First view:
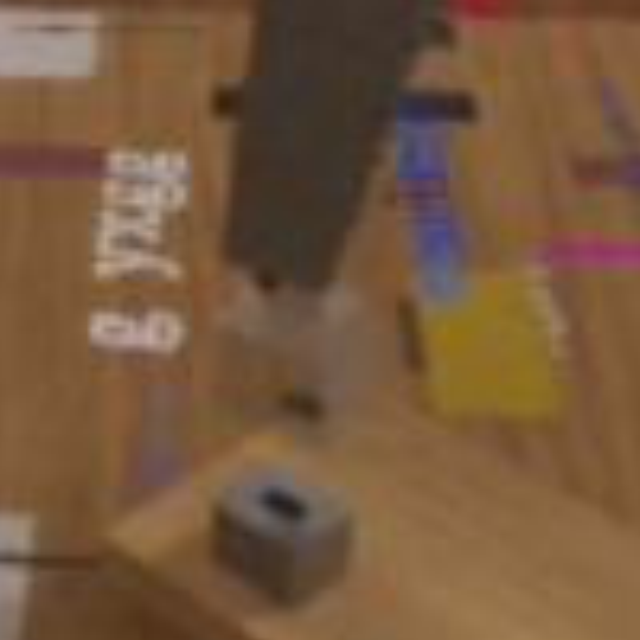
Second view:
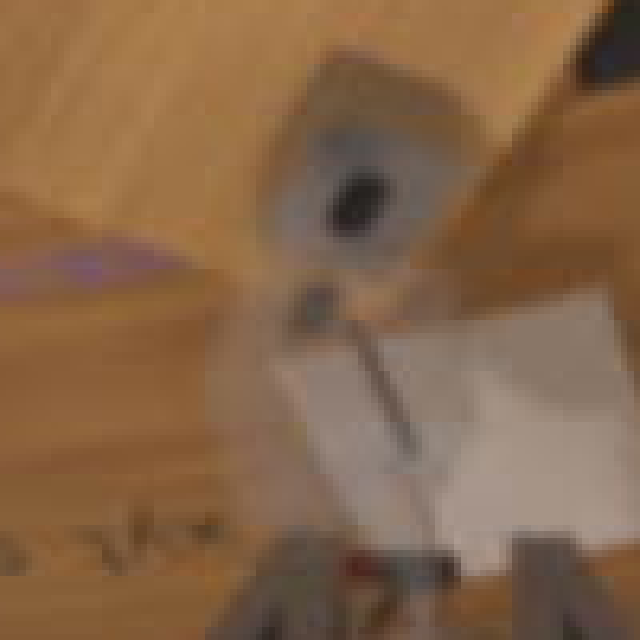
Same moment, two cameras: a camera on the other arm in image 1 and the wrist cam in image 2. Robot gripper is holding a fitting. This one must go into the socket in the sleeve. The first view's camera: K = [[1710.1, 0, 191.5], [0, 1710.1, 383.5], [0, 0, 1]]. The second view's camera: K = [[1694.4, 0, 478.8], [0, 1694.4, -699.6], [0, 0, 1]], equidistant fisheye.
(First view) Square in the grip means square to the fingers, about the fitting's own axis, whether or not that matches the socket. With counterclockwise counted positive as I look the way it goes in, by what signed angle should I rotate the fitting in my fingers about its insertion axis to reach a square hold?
21.2°
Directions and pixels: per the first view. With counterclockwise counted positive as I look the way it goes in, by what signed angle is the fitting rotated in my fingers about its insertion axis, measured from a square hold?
-21.2°
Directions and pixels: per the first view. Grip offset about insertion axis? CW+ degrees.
+21.2°
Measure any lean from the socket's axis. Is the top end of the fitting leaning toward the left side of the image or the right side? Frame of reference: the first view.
Left side
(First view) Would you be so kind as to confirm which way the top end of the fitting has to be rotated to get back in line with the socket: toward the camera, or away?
Away
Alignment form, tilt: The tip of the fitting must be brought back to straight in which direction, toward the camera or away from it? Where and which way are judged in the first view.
The tip must be brought back 9.1° toward the camera.
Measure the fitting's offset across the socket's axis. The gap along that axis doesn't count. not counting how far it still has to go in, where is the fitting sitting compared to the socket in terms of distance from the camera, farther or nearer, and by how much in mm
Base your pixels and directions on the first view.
farther, 4.0 mm
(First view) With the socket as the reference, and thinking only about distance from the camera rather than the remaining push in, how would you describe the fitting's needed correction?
Closer to the camera
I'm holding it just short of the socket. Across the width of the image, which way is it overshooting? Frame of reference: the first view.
To the right.
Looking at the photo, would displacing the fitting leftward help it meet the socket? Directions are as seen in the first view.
Yes
